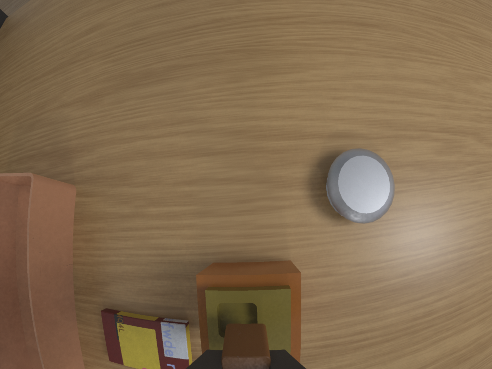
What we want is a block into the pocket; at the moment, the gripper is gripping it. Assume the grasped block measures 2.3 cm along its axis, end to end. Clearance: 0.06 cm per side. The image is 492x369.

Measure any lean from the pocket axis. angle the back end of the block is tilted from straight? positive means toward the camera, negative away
-9°

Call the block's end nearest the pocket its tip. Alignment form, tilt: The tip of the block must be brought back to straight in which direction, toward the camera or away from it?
The tip must be brought back 9° away from the camera.

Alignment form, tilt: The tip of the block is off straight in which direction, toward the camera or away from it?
The tip is off straight by 9° toward the camera.

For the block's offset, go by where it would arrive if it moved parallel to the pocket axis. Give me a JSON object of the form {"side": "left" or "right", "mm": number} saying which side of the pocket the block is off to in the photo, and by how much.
{"side": "right", "mm": 5.3}

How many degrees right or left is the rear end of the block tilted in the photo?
5° right.

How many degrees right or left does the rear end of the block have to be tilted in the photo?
5° left.

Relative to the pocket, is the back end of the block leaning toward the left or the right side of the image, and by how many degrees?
Toward the right side, 5 degrees

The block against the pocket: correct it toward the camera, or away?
toward the camera
